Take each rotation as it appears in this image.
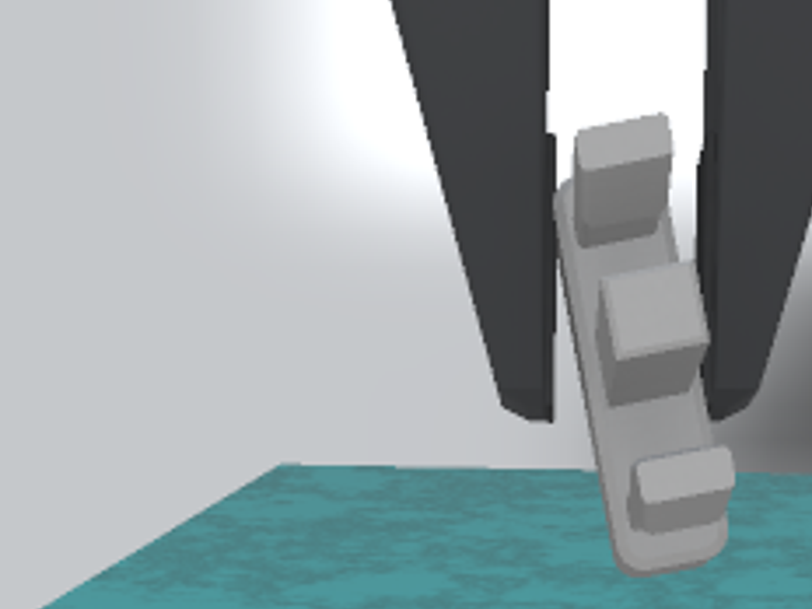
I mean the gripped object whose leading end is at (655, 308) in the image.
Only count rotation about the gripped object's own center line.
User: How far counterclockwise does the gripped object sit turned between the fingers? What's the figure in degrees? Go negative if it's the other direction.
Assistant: +11.1
